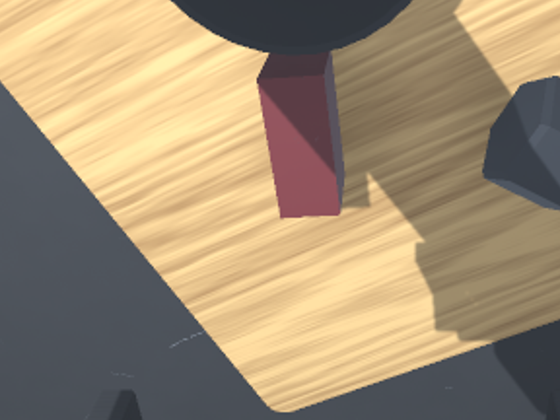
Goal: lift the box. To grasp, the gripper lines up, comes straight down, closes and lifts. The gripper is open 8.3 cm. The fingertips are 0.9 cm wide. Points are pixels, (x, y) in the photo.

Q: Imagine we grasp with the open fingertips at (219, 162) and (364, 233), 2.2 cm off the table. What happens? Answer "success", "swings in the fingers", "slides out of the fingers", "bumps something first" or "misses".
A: slides out of the fingers
